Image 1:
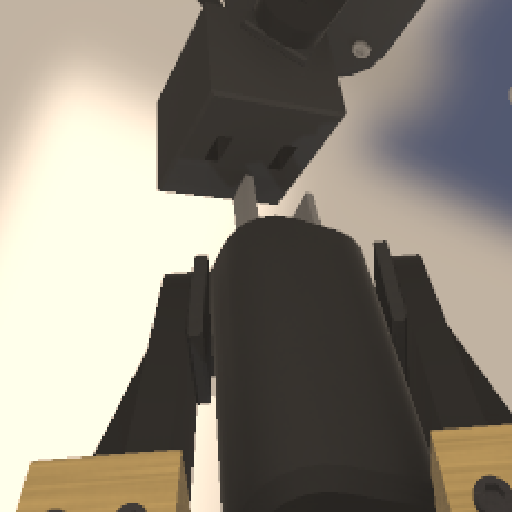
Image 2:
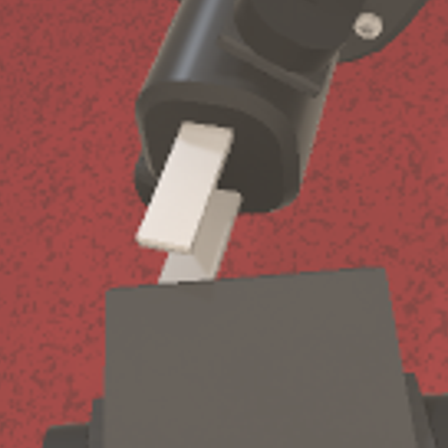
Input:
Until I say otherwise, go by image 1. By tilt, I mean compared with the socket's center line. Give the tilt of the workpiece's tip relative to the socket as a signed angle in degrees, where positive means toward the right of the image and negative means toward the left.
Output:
-2°

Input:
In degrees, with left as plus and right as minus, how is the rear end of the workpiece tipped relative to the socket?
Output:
-2°

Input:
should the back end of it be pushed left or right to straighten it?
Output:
left

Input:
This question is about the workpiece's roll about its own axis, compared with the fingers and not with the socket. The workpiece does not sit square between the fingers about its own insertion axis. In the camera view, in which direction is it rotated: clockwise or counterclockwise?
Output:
Clockwise

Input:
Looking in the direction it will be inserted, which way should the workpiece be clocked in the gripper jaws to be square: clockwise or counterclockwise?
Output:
Counterclockwise

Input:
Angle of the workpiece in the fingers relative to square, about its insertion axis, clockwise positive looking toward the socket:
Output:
+28°

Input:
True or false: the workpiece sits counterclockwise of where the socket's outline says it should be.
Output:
False.

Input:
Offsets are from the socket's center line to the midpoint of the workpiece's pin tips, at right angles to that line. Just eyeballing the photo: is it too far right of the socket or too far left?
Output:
It's too far right.

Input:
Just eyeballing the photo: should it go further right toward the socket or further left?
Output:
It should go further left.

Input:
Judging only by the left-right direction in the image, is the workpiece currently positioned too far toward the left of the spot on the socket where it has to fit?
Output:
No

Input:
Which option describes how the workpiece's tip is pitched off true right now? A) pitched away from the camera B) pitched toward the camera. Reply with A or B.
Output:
A

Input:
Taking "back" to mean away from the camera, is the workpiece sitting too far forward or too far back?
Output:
too far back

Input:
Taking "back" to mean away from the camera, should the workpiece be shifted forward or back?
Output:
forward
